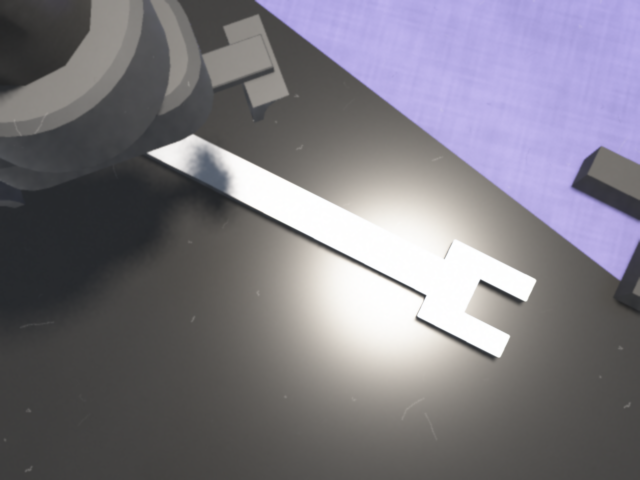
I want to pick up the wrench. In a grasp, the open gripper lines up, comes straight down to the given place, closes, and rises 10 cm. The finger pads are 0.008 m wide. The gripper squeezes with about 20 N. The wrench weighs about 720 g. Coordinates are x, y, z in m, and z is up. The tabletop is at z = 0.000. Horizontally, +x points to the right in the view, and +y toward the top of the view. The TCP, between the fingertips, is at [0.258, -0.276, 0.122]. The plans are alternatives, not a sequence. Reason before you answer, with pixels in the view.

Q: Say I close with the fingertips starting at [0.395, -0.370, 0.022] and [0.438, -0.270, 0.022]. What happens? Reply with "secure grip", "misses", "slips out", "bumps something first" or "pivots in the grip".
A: Open fingertips: [418, 367] and [488, 191]
Their height above the table: 0.022 m
Way in: clear.
Between the pads: nothing. They close 0.009 m short of it.
Answer: misses

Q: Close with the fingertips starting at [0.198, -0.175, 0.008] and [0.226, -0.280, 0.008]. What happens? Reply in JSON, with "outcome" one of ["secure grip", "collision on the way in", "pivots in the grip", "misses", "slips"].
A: Open fingertips: [88, 46] and [128, 214]
Their height above the table: 0.008 m
Way in: clear.
The fingers overlap it by 0.006 m from their tips.
They meet a corner or a slope.
That's too steep for friction to hold.
Answer: {"outcome": "slips"}
